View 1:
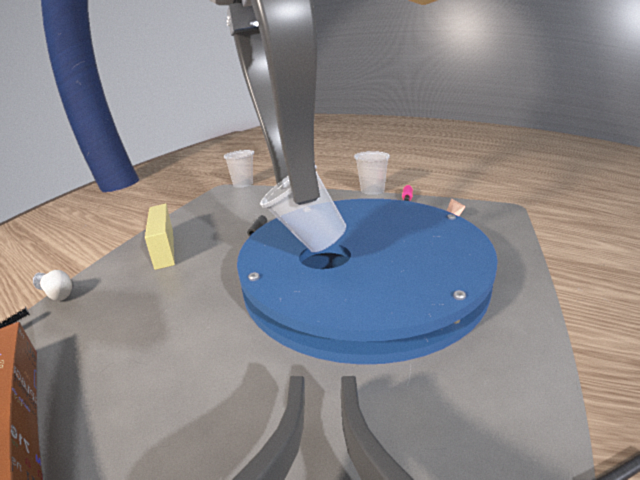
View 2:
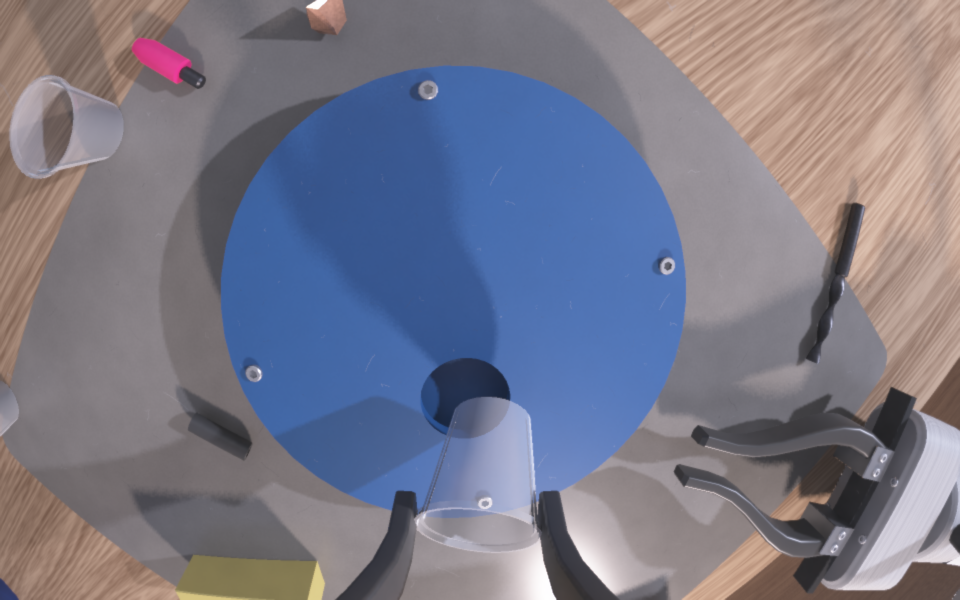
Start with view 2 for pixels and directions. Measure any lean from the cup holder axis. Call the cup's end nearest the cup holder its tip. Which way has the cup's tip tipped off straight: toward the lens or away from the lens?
Toward the lens, by 27°.

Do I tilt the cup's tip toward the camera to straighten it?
No.

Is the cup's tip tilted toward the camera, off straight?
Yes.

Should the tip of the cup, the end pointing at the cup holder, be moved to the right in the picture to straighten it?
No

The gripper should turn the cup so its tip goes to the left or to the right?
So the tip goes to the left.

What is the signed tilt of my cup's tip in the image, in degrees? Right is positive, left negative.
16°

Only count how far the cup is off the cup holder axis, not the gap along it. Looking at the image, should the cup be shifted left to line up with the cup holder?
Yes

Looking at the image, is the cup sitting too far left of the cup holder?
No
